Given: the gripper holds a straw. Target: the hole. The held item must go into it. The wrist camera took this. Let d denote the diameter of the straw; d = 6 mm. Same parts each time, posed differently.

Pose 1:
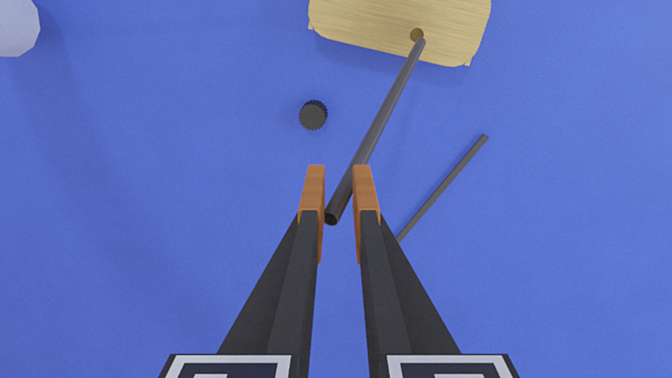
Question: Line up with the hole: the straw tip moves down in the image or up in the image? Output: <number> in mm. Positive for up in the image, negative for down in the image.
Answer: 0.5

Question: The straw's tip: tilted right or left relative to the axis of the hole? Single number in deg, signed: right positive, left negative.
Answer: 12.6

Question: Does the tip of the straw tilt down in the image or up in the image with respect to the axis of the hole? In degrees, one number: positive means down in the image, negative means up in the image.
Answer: -12.9

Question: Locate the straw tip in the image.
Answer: [420, 42]

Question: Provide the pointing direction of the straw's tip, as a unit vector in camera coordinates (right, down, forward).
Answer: [0.32, -0.59, 0.74]

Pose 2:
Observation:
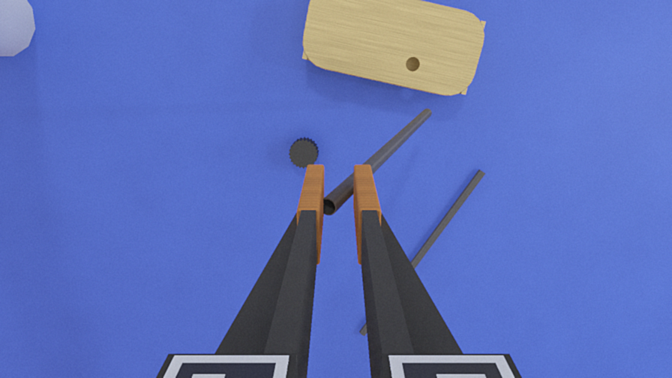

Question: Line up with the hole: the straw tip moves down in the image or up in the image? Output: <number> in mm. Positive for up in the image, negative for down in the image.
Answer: 30.0

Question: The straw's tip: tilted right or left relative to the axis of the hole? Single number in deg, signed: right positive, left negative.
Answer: 20.7

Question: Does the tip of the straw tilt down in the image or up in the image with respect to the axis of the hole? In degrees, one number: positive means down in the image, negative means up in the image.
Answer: -6.4

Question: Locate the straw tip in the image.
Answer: [427, 113]

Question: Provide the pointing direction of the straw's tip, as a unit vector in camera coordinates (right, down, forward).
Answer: [0.37, -0.33, 0.87]

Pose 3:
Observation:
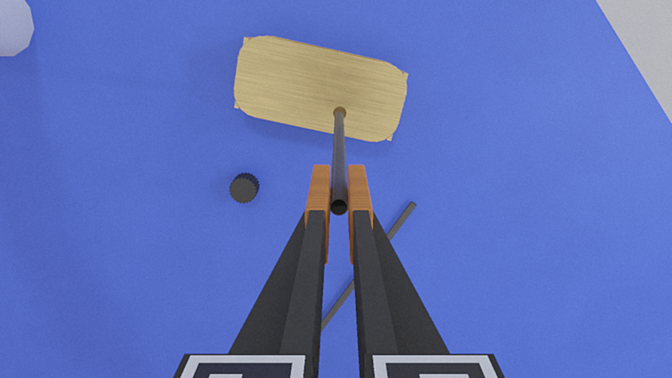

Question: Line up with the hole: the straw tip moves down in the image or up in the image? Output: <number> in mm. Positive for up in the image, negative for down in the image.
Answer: -0.2

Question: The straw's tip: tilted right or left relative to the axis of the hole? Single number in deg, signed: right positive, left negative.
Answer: 0.0

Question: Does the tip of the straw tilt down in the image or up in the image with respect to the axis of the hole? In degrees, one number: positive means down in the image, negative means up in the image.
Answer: -0.1

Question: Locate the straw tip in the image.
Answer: [339, 116]

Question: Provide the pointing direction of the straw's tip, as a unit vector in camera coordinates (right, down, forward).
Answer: [0.00, -0.33, 0.94]

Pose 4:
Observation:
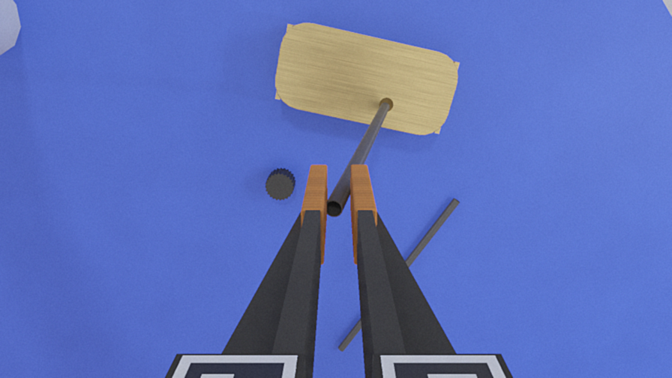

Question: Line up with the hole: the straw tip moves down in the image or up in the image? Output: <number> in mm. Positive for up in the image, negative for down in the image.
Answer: 1.4

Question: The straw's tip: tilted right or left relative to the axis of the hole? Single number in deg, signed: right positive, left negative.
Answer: 11.1

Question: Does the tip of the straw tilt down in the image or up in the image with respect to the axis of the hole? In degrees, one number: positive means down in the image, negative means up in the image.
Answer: -2.6

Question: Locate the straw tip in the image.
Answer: [384, 107]

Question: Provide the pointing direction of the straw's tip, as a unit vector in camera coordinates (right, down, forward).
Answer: [0.19, -0.36, 0.91]

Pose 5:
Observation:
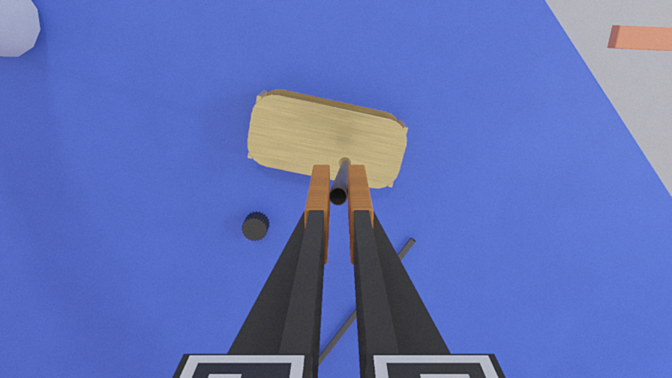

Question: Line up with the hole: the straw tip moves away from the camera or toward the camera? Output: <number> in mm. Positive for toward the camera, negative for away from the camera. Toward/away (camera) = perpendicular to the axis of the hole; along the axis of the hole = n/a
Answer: -7.7

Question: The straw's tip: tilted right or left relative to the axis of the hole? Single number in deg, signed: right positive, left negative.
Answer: 1.0

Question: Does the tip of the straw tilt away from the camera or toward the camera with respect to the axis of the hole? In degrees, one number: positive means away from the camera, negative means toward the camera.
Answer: 13.3

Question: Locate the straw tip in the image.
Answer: [345, 164]

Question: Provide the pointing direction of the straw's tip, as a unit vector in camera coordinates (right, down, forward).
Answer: [0.03, -0.11, 0.99]

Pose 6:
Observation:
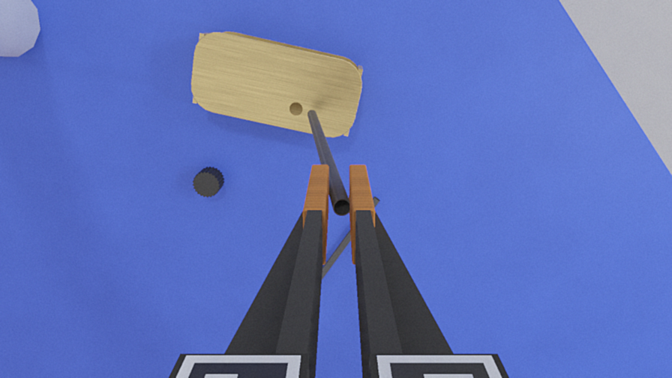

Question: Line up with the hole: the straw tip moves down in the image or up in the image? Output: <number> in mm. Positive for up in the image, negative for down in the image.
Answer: 0.6

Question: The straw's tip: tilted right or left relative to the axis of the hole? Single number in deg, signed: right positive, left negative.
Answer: -8.2

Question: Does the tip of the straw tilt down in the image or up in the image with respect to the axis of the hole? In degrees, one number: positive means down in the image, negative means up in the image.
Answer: 0.1

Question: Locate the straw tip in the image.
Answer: [311, 114]

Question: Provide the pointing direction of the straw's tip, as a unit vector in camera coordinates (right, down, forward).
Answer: [-0.11, -0.34, 0.93]

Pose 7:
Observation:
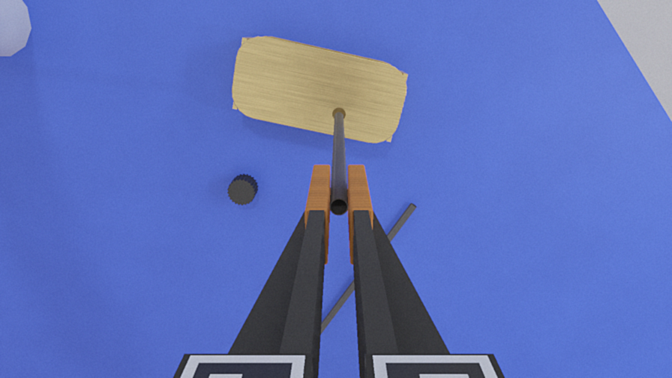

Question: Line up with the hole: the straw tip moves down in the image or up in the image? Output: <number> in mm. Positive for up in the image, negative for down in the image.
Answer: 0.0

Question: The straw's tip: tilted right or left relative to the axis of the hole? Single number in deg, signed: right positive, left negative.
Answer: 0.0

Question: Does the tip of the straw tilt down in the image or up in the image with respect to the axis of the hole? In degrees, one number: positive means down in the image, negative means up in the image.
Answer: 0.0

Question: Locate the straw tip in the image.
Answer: [338, 116]

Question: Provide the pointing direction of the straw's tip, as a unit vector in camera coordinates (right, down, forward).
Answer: [0.00, -0.33, 0.95]

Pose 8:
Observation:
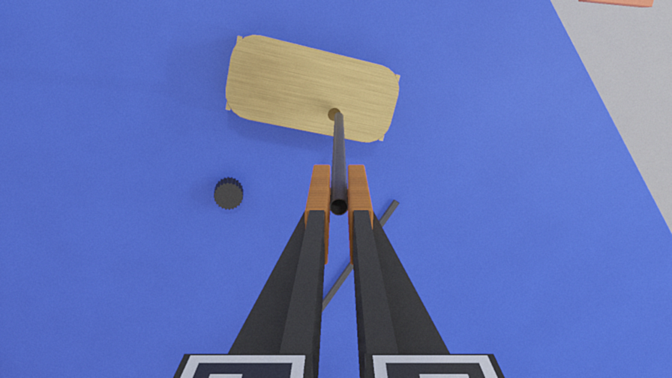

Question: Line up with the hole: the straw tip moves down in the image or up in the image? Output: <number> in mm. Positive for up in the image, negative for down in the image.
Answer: -0.5

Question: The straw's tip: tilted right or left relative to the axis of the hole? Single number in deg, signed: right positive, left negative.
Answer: 11.3

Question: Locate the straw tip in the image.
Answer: [338, 116]

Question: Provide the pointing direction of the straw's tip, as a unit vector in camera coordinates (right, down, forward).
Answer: [0.00, -0.33, 0.95]
